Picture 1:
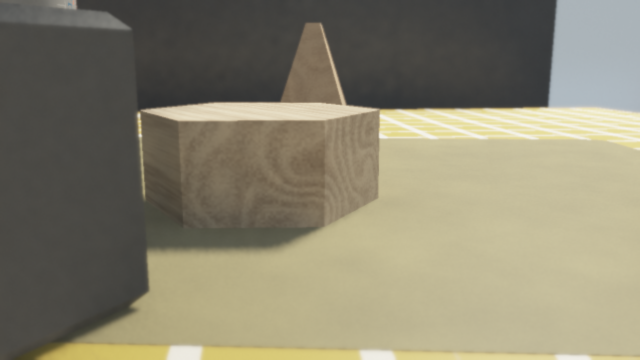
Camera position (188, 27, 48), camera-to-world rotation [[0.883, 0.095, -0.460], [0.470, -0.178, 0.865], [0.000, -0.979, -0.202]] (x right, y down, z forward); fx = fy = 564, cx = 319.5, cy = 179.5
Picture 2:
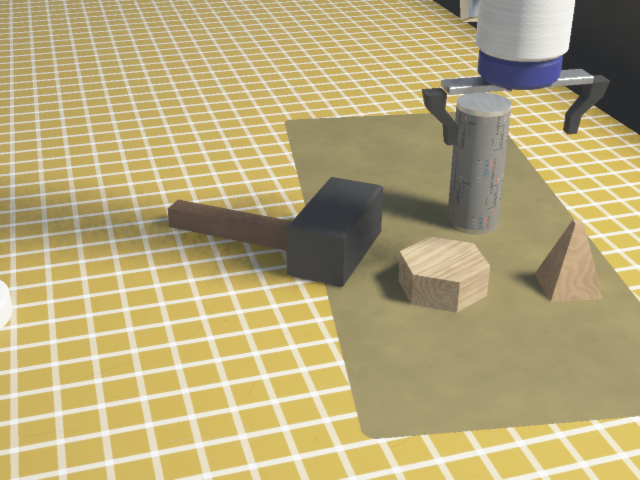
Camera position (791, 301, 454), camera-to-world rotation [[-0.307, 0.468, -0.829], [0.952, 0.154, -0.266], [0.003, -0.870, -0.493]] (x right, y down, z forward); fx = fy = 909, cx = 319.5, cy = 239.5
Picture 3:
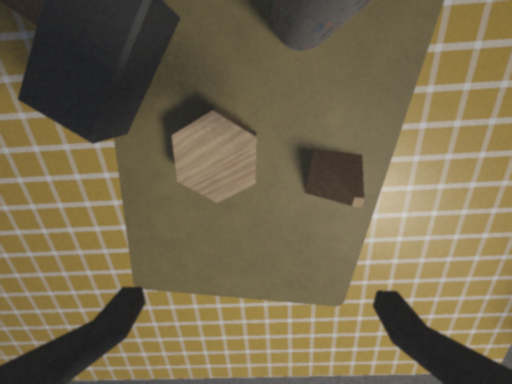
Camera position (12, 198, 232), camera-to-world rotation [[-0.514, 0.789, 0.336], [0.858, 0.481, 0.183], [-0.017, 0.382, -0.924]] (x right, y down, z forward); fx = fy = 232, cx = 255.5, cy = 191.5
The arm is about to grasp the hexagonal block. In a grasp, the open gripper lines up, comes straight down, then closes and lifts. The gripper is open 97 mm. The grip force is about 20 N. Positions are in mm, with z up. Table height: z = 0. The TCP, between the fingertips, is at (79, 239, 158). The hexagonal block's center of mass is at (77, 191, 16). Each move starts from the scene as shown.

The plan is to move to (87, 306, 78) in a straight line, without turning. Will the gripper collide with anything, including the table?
No

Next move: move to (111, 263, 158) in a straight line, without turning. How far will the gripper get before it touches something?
All the way

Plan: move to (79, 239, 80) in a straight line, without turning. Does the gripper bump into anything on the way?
No
